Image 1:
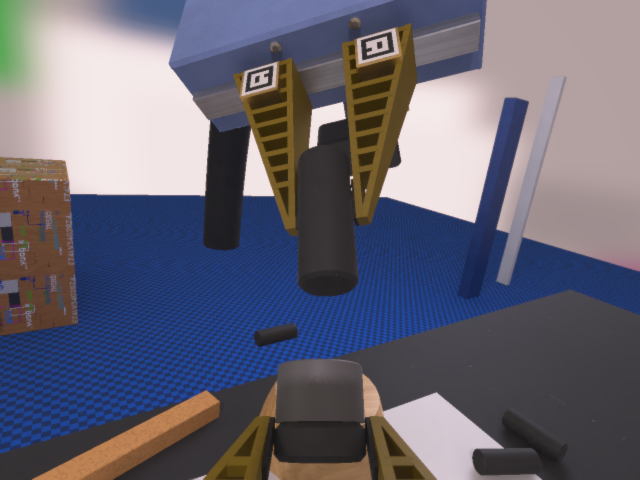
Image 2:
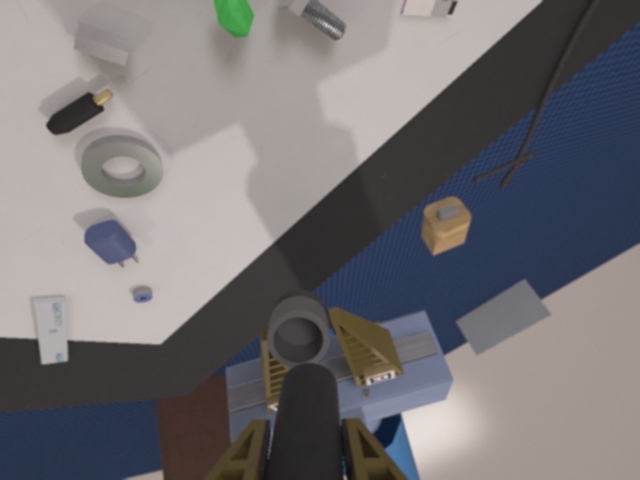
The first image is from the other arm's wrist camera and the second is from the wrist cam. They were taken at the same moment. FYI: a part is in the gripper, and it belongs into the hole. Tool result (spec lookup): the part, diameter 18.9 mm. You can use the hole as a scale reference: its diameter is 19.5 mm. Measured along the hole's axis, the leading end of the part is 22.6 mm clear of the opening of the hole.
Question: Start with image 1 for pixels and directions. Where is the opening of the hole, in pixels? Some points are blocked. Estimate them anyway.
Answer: [320, 366]

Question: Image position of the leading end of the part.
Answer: [328, 286]

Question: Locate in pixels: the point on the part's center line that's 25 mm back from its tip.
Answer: [325, 218]

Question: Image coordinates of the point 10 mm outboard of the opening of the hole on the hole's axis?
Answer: [320, 332]

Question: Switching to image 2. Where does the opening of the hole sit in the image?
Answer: [298, 340]

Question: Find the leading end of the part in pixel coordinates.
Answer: [309, 386]

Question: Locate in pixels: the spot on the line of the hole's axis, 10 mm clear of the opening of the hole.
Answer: [297, 353]

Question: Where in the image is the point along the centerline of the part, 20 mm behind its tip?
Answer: [307, 428]

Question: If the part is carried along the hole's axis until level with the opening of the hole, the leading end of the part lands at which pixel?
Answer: [309, 351]

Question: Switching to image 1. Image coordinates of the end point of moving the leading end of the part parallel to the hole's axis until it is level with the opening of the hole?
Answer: [329, 362]

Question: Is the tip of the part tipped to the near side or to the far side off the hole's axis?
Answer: near side

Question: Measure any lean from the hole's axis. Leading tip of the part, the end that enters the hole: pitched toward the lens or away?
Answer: Toward the lens

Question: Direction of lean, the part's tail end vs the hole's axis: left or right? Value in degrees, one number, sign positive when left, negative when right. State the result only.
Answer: 1

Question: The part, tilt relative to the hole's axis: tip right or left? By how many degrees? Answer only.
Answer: 1° right

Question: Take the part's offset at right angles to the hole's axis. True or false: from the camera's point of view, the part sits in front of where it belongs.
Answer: True

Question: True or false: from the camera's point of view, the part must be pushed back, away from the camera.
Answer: True
